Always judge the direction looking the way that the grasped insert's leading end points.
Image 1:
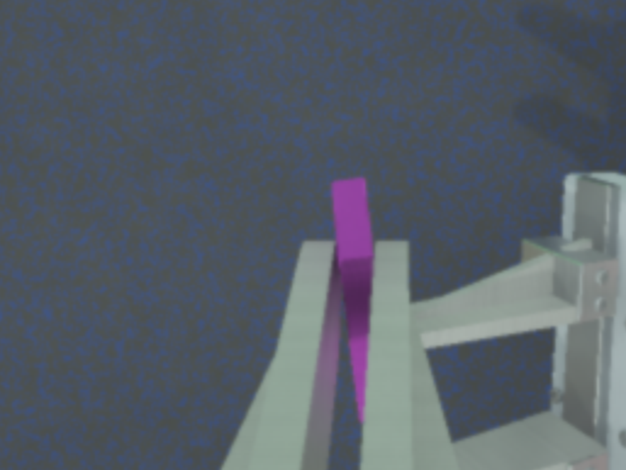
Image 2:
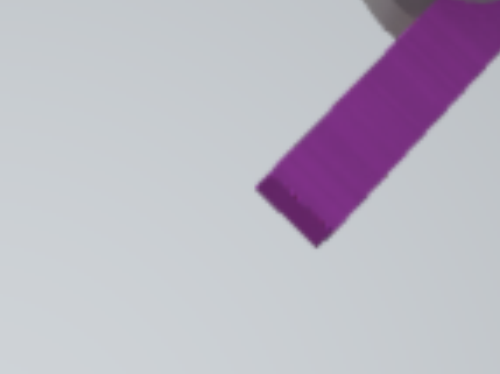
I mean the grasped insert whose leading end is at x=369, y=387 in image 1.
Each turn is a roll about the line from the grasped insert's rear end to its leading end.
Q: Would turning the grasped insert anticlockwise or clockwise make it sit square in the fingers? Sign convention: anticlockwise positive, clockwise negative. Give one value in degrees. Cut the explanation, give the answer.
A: -8
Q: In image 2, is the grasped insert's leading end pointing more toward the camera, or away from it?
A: toward
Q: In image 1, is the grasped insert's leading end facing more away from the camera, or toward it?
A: away
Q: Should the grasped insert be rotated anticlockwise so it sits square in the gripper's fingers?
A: no
